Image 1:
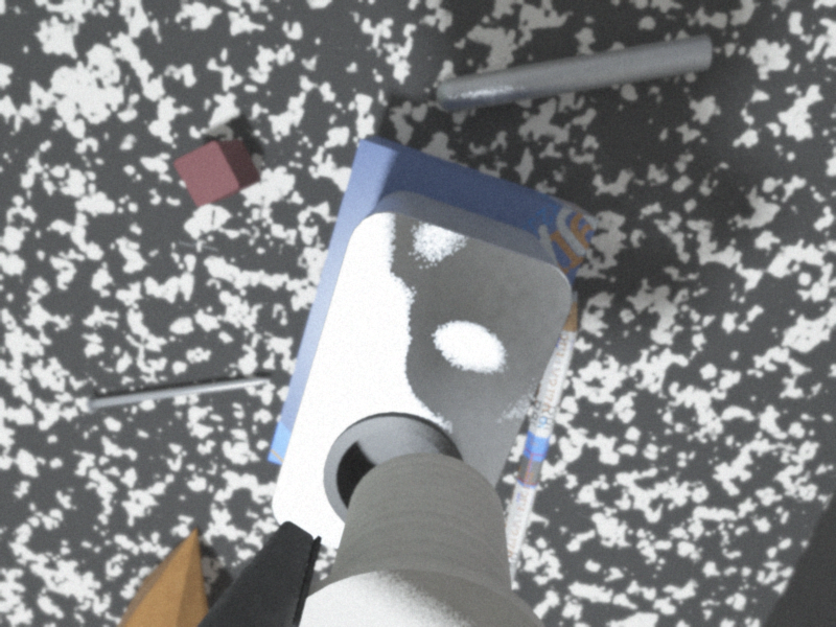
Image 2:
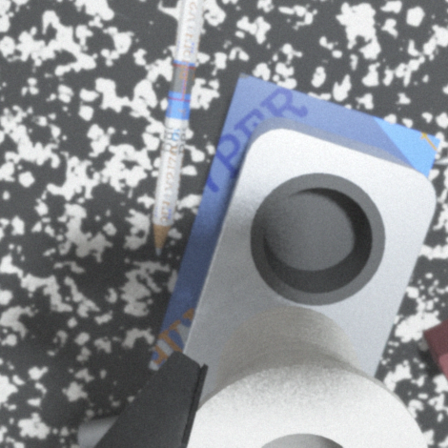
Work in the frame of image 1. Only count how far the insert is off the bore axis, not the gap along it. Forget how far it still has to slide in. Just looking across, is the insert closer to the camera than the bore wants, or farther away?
closer
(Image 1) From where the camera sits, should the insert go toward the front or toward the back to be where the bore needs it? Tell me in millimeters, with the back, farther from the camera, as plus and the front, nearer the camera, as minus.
+17 mm
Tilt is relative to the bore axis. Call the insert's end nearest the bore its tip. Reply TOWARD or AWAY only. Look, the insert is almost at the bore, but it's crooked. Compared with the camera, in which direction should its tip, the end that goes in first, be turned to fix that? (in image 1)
AWAY
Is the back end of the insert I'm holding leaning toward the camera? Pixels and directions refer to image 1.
No.
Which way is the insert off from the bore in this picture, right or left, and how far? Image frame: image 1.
Right, 7 mm
